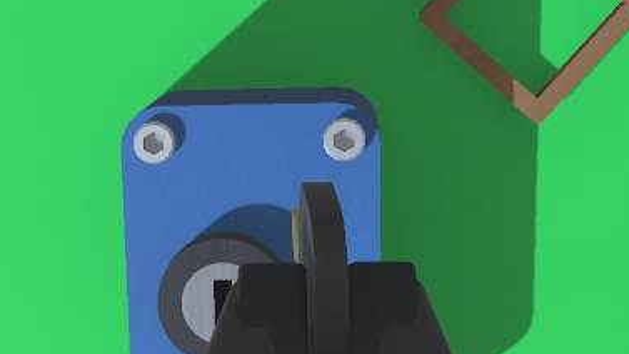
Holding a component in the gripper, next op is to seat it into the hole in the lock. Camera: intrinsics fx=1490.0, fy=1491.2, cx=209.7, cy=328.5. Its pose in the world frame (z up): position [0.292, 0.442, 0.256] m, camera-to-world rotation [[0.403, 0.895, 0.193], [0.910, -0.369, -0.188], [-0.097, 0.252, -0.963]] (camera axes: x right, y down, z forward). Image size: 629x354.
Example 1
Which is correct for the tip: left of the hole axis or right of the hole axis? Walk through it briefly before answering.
Tip at (300, 220), hole at (223, 304)
Gap along the axis ≈ 31.6 mm
Pushed straight in, it lands at (308, 182)
Its miss has a component of 83.9 px right
Scale that way ≈ 6.49 px/mm
Offset = 83.9 / 6.49 = 12.9 mm
Answer: right
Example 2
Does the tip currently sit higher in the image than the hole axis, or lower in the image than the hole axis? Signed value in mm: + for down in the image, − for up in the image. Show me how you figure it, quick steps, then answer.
Tip at (300, 220), hole at (223, 304)
Gap along the axis ≈ 31.6 mm
Pushed straight in, it lands at (308, 182)
Its miss has a component of 123.0 px up in the image
Scale that way ≈ 6.39 px/mm
Offset = 123.0 / 6.39 = 19.2 mm
Answer: -19.2
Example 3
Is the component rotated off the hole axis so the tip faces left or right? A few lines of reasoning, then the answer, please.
Tip at (300, 220)
30 mm back along its center line: (318, 297)
If it were straight, that would be at (290, 269)
The difference has a component of 28.4 px right
At about 8.92 px/mm, that's 28.4 / 8.92 = 3.2 mm
Its rear end leans asin(3.2 / 30) = 6° that way, so its tip points left
Answer: left
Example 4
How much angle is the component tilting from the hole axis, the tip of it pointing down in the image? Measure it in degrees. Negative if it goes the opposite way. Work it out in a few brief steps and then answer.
Tip at (300, 220)
30 mm back along its center line: (318, 297)
If it were straight, that would be at (290, 269)
The difference has a component of 28.3 px down in the image
At about 8.7 px/mm, that's 28.3 / 8.7 = 3.3 mm
Its rear end leans asin(3.3 / 30) = 6° that way, so its tip points up in the image
Answer: -6
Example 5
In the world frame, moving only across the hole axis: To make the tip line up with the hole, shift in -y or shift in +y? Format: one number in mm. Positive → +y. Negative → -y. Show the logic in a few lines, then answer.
Move right ≈ -12.9 mm, along [0.40, 0.91, 0.00]
Move down in the image ≈ 19.3 mm, along [0.91, -0.40, 0.00]
y: -12.9 × 0.91 + 19.3 × -0.4 = -19.5 mm
Answer: -19.5
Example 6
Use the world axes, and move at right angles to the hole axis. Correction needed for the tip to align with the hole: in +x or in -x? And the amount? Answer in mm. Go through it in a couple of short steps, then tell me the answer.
Move right ≈ -12.9 mm, along [0.40, 0.91, 0.00]
Move down in the image ≈ 19.3 mm, along [0.91, -0.40, 0.00]
x: -12.9 × 0.4 + 19.3 × 0.91 = 12.4 mm
Answer: 12.4 mm +x
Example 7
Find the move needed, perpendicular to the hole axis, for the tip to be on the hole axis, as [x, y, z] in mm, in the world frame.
[12.4, -19.6, 0.0]
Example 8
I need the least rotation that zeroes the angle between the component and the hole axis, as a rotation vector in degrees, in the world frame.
[3, -8, 0]
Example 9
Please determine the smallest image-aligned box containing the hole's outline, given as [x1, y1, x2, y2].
[213, 279, 233, 328]
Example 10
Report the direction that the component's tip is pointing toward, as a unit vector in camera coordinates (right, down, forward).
[-0.01, -0.36, 0.93]
